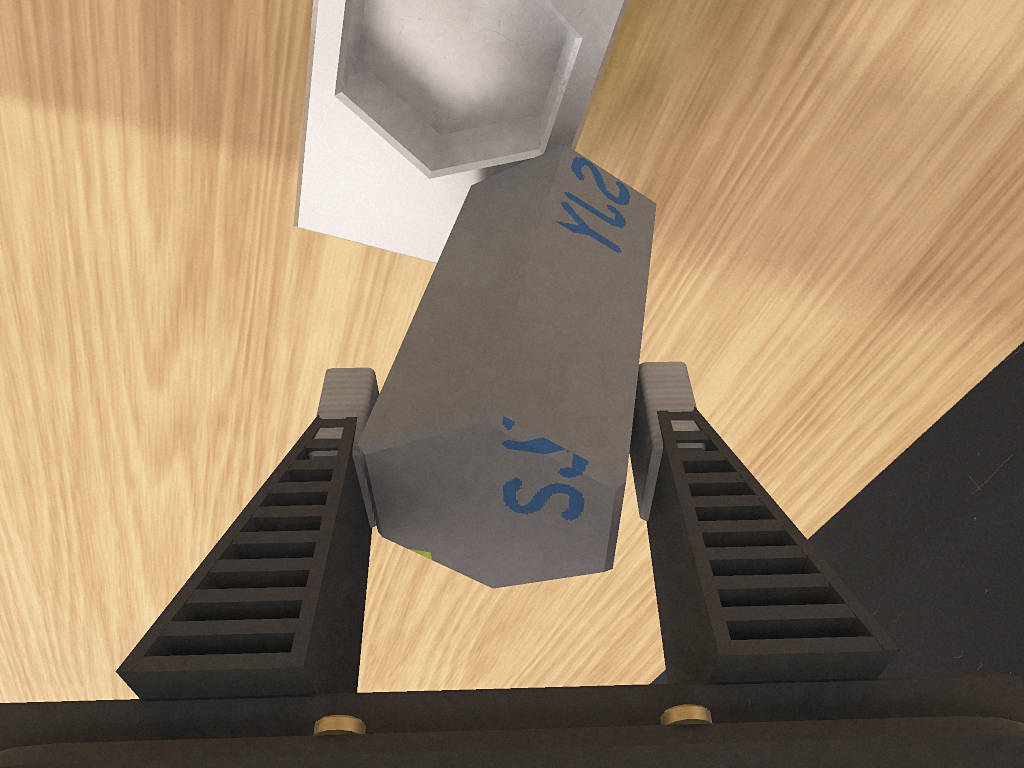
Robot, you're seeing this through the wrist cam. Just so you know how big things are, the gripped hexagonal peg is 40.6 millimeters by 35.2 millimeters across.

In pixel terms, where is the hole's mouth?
[454, 68]

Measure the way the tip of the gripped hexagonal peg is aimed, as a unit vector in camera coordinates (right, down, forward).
[0.18, -0.69, 0.70]

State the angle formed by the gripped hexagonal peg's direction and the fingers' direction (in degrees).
12

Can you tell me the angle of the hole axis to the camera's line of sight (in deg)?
24

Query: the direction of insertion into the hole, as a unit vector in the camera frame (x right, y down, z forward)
[0.05, -0.71, 0.71]

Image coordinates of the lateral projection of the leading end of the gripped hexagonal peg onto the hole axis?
[451, 79]

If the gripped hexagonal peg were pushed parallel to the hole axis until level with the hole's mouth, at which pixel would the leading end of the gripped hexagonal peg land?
[561, 223]

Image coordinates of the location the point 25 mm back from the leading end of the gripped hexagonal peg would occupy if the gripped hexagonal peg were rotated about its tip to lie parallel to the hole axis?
[559, 318]

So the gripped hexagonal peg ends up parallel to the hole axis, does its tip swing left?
yes

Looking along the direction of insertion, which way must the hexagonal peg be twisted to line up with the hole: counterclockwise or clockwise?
clockwise

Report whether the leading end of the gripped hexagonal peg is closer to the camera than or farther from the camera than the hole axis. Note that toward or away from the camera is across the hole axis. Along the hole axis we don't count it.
farther

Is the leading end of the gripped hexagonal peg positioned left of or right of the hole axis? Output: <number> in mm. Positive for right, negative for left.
+23.4

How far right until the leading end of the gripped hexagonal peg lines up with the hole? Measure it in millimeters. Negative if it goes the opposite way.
-23.4
